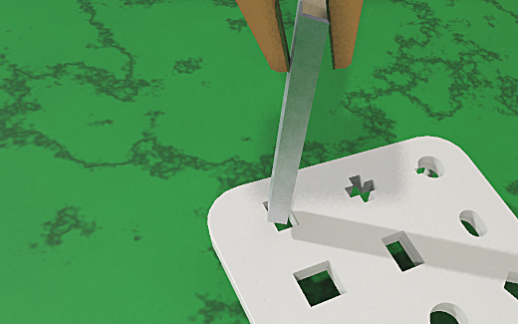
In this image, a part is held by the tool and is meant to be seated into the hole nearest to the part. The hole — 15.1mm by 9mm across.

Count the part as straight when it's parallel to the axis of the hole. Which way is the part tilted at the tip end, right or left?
Left
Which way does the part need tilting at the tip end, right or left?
Right
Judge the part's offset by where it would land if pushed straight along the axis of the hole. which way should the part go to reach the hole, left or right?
right
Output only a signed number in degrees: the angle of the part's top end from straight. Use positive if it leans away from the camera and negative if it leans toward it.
6
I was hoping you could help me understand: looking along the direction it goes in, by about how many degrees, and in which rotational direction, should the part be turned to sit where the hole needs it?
26° counterclockwise
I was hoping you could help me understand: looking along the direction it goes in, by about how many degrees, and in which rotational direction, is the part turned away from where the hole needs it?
26° clockwise
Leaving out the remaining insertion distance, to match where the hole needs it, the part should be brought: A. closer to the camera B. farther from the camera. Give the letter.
B
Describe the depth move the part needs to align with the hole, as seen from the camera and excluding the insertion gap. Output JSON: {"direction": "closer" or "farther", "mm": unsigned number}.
{"direction": "farther", "mm": 3.0}
